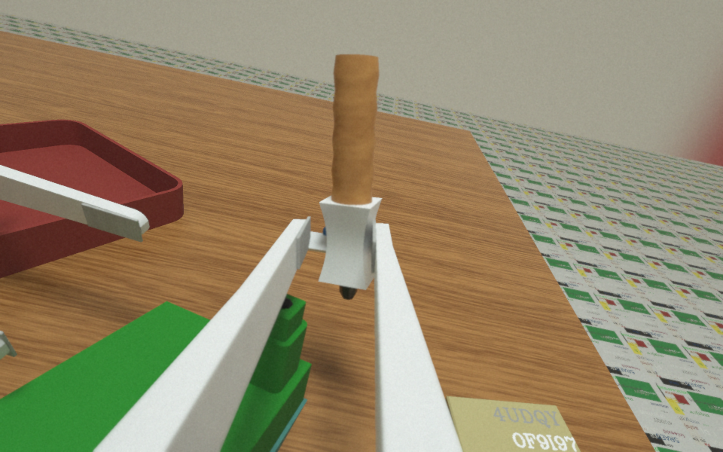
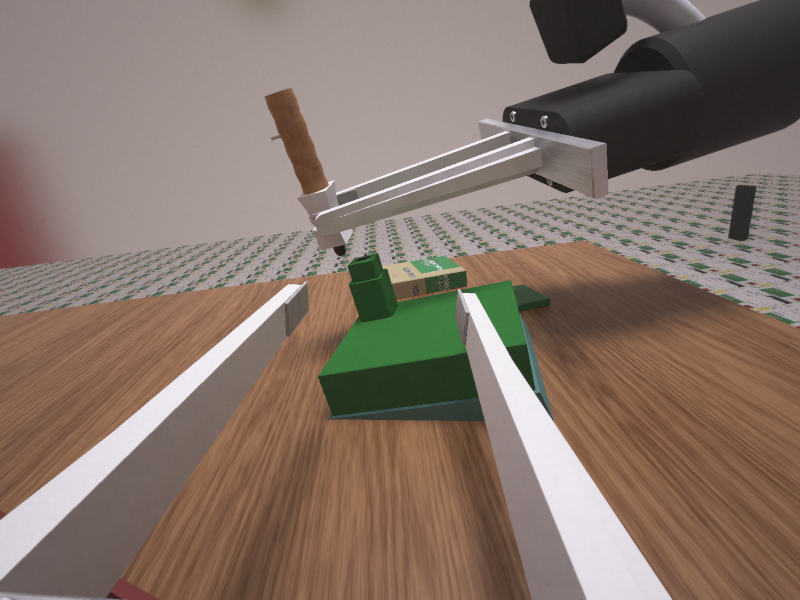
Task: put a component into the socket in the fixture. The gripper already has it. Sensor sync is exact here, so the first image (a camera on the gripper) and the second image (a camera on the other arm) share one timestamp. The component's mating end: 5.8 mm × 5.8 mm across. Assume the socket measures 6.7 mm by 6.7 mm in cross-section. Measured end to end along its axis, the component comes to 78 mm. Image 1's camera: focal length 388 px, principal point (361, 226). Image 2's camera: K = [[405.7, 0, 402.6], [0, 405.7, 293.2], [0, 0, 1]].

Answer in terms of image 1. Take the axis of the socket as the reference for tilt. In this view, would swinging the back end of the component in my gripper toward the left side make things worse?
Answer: Yes
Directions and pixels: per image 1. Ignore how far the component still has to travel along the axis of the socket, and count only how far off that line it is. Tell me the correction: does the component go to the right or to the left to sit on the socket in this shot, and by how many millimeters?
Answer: To the left, 21 millimeters
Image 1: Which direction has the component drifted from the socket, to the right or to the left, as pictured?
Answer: It has drifted to the right.
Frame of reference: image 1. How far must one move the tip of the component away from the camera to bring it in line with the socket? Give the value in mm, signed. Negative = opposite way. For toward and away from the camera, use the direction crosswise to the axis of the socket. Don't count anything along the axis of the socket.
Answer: -10
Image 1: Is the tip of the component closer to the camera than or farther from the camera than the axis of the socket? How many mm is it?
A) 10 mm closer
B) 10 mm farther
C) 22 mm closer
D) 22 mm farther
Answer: B
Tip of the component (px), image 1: (348, 297)
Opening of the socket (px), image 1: (281, 302)
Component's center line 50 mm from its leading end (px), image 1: (353, 153)
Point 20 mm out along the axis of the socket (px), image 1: (291, 247)
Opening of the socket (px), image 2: (362, 258)
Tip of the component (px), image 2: (342, 254)
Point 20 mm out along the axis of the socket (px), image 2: (350, 216)
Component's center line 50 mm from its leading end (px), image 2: (303, 157)
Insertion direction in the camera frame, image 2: [0.26, 0.92, 0.30]
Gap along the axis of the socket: 1 mm
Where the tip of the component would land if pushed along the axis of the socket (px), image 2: (342, 256)
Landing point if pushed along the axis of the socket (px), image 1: (347, 299)
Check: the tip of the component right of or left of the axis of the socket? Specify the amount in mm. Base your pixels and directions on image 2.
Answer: Left, 9 mm
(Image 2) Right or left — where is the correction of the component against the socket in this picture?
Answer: Right
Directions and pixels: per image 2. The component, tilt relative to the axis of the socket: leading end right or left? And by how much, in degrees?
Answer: Right, 3°
